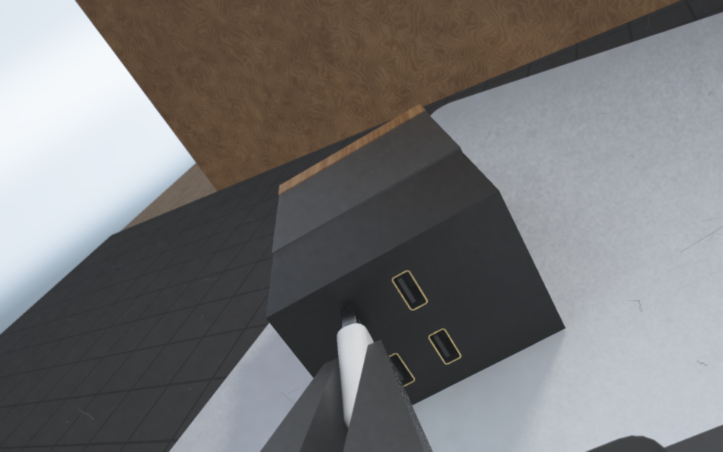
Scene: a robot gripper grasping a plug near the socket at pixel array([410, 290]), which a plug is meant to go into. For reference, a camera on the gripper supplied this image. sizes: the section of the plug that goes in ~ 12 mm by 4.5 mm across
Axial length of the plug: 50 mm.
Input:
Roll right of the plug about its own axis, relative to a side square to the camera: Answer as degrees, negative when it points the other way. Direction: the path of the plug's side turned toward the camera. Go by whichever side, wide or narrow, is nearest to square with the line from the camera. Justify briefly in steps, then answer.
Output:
Across its tip, its midline runs from x=348, y=324 to x=361, y=318
Square to the camera, that would run from x=347, y=322 to x=362, y=319
So it's rolled about 18° left
So: -18

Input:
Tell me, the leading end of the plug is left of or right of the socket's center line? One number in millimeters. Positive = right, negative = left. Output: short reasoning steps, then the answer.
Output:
Tip at x=355, y=321, socket at x=410, y=290
Gap along the axis ≈ 1.7 mm
Pushed straight in, it lands at x=354, y=317
Its miss has a component of 60.1 px left
Scale that way ≈ 3.33 px/mm
Offset = 60.1 / 3.33 = 18.0 mm
So: -18.0

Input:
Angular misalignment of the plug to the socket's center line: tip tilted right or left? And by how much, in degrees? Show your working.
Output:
Tip at x=355, y=321
20 mm back along its center line: x=361, y=363
If it were straight, that would be at x=361, y=363
The difference has a component of 0.0 px left
At about 3.77 px/mm, that's 0.0 / 3.77 = 0.0 mm
Its tail end leans asin(0.0 / 20) = 0° that way
So: 0°

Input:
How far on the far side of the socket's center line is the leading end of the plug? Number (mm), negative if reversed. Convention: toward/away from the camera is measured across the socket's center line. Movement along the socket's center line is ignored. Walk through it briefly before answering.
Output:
Tip at x=355, y=321, socket at x=410, y=290
Gap along the axis ≈ 1.7 mm
Pushed straight in, it lands at x=354, y=317
Its miss has a component of 13.5 px farther from the camera
Scale that way ≈ 2.81 px/mm
Offset = 13.5 / 2.81 = 4.8 mm
So: 4.8

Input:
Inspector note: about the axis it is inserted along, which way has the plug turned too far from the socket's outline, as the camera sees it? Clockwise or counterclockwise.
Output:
clockwise

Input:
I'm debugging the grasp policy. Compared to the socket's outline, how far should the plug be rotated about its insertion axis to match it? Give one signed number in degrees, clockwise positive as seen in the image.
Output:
-5°

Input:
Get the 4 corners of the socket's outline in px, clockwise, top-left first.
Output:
x=392, y=279, x=408, y=270, x=427, y=302, x=411, y=310

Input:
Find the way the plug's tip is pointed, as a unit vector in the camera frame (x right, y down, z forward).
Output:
[-0.09, -0.41, 0.91]
